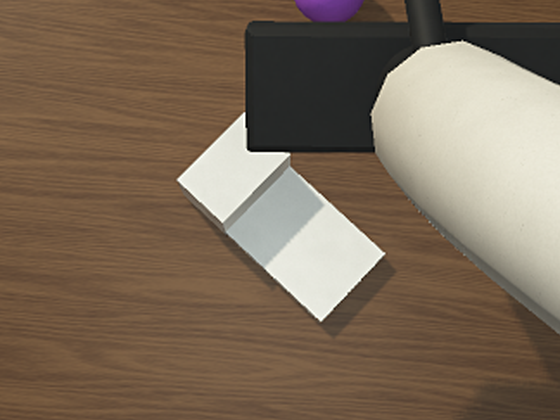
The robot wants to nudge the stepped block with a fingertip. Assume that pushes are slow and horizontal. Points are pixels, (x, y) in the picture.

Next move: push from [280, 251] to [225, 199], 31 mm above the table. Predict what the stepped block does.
It slides, and turns clockwise by about 15° (seen from above).
